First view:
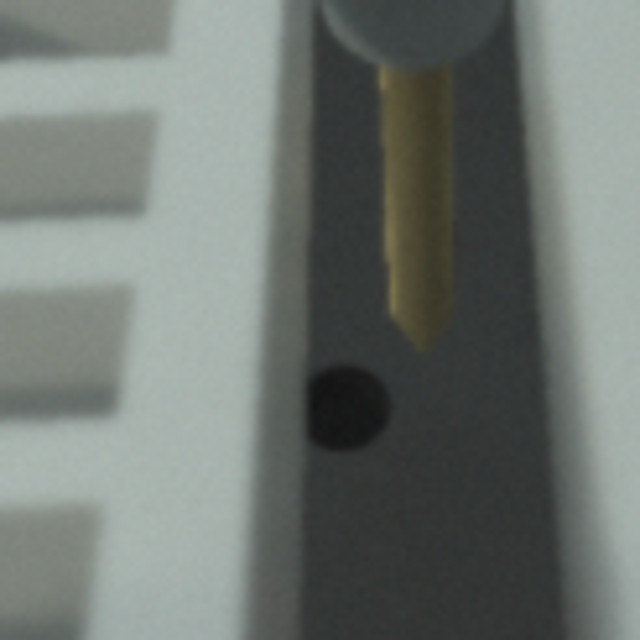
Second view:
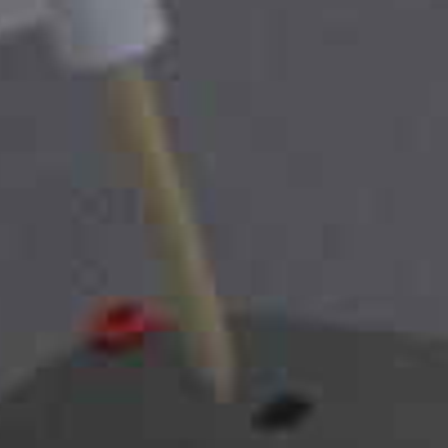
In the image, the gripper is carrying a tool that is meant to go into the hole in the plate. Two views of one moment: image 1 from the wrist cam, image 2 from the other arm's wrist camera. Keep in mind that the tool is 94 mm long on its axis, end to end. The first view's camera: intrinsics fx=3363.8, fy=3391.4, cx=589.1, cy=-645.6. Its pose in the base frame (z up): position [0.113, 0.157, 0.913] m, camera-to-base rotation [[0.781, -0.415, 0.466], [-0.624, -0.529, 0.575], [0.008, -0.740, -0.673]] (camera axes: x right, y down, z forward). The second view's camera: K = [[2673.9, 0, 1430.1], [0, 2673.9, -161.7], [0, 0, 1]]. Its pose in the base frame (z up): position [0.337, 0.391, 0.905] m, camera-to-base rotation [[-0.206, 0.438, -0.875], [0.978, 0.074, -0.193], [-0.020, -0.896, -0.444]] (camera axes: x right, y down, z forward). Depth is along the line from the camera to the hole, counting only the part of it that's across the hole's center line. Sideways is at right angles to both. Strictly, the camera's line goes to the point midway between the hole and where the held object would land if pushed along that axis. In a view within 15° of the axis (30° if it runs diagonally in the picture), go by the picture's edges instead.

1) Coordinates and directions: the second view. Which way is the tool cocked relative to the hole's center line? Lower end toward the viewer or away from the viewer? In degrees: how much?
toward, 6 degrees
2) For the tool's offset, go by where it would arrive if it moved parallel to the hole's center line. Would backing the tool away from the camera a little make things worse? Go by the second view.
No
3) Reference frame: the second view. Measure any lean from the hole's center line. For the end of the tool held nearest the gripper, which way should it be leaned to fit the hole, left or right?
right
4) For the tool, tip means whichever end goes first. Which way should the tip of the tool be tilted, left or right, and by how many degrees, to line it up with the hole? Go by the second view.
Left, 2 degrees
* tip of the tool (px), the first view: (424, 348)
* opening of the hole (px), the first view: (343, 408)
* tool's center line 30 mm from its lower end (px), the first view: (415, 61)
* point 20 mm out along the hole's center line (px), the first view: (327, 195)
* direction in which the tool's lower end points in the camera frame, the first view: [-0.02, 0.67, 0.75]
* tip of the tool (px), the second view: (226, 400)
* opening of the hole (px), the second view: (281, 413)
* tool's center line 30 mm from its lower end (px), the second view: (134, 112)
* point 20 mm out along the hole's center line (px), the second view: (235, 236)
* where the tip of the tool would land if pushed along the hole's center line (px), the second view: (236, 438)
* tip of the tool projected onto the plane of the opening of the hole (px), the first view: (426, 392)
